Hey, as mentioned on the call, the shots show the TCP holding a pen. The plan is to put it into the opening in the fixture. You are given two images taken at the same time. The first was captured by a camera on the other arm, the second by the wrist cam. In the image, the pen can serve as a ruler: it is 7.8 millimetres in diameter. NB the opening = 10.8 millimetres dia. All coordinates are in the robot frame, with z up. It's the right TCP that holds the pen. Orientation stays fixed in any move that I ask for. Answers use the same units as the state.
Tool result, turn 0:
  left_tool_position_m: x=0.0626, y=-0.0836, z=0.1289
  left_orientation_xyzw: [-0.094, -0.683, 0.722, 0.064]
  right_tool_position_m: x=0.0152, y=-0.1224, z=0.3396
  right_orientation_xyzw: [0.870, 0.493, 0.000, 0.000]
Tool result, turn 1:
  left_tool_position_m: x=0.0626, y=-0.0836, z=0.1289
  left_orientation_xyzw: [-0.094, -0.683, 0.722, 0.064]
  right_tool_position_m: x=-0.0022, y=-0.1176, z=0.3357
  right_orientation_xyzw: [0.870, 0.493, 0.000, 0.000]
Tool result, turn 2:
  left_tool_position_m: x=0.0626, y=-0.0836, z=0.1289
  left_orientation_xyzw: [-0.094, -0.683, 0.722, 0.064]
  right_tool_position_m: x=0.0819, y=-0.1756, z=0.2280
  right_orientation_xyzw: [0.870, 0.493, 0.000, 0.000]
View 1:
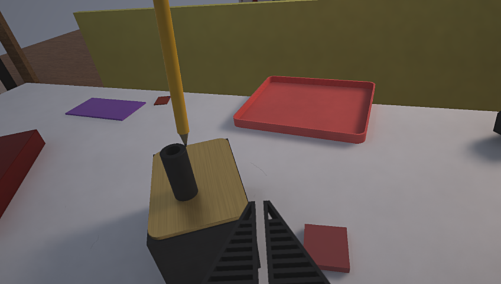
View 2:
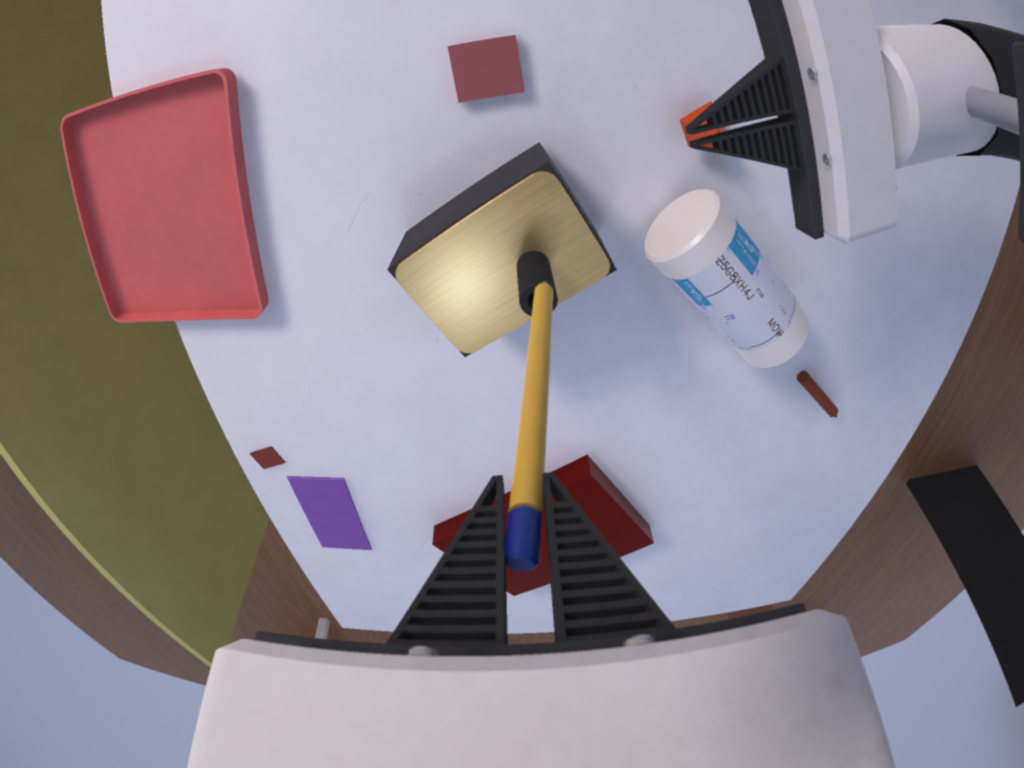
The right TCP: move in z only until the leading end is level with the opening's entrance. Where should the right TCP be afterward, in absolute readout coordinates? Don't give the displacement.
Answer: x=0.0819, y=-0.1756, z=0.2214

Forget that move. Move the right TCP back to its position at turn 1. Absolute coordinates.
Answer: x=-0.0022, y=-0.1176, z=0.3357

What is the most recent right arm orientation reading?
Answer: [0.870, 0.493, 0.000, 0.000]

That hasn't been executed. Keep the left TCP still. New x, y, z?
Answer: x=0.0626, y=-0.0836, z=0.1289
